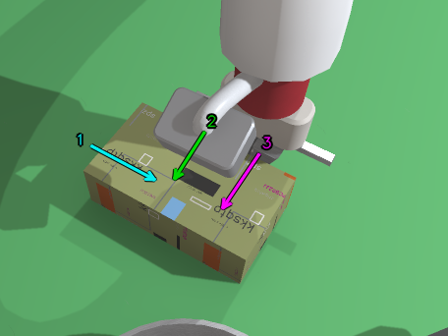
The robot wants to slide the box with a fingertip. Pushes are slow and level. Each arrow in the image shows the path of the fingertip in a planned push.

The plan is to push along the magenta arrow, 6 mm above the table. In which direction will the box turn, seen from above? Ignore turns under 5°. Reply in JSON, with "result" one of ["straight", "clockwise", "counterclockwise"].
{"result": "clockwise"}
